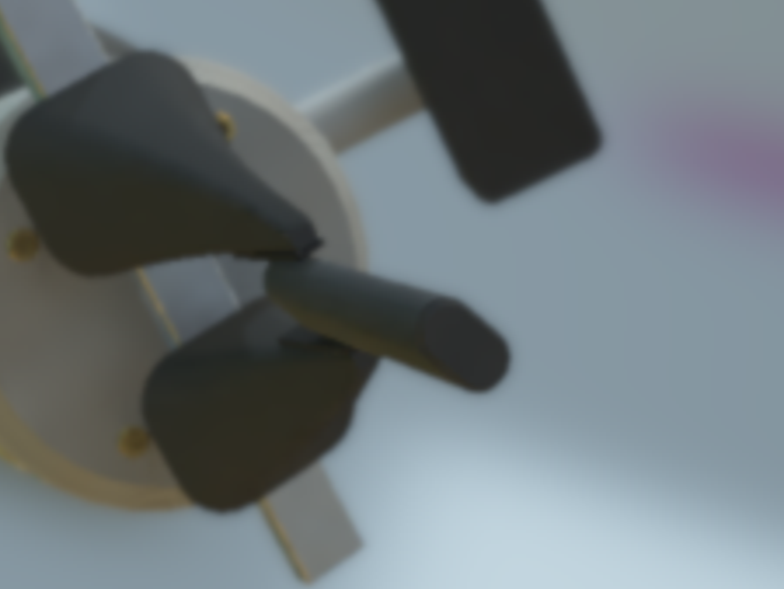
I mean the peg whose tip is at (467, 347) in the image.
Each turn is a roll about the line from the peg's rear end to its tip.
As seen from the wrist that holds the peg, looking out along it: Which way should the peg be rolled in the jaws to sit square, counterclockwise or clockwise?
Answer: counterclockwise
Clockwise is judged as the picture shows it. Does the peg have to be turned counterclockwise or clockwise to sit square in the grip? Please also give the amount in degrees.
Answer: 24° clockwise
